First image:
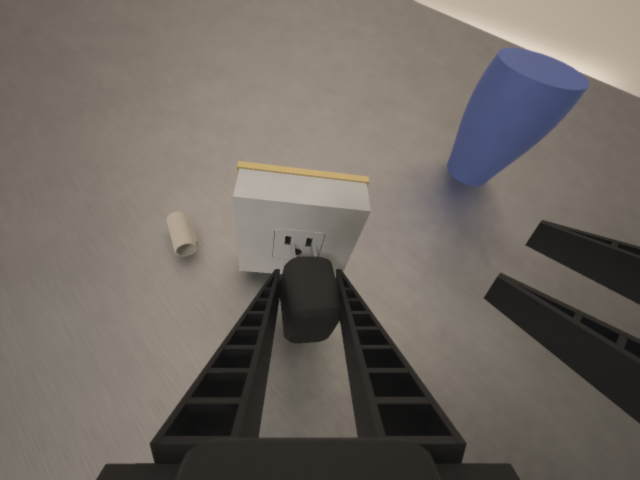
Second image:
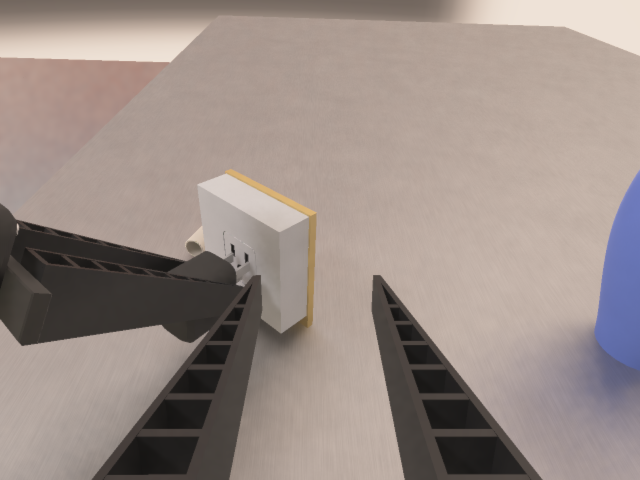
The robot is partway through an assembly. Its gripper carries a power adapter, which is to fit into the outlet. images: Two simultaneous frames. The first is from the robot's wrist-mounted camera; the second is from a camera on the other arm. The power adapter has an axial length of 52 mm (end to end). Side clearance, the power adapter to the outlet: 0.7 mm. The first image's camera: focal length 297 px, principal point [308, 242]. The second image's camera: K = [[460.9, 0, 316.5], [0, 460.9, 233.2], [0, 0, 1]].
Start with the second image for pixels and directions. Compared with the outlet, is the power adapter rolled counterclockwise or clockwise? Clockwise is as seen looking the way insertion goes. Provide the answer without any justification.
clockwise
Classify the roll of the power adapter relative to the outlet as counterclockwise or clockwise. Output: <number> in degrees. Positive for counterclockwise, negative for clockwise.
-4
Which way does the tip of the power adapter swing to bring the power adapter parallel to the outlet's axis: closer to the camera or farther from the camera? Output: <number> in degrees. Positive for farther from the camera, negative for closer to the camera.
-9
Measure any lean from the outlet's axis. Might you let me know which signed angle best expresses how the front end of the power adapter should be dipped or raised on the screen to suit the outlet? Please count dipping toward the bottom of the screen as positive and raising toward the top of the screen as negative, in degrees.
+3°
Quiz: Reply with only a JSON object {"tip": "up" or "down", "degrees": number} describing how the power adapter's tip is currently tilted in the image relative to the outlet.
{"tip": "up", "degrees": 3}
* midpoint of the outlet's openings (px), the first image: [297, 246]
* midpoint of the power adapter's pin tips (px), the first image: [300, 251]
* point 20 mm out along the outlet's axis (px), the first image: [296, 274]
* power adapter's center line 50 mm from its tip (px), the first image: [313, 327]
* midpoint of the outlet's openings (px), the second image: [240, 261]
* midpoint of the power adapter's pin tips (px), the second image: [240, 268]
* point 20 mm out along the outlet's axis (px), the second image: [212, 276]
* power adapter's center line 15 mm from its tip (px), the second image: [222, 279]
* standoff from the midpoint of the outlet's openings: 1.7 mm
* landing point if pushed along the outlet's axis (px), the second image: [242, 267]
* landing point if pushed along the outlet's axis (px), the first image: [300, 249]
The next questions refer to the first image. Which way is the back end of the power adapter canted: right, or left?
It's canted right.
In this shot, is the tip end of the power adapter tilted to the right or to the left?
It's tilted to the left.
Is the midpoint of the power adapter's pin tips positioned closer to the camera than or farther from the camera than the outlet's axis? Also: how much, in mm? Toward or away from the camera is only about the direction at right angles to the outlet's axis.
farther, 3.1 mm
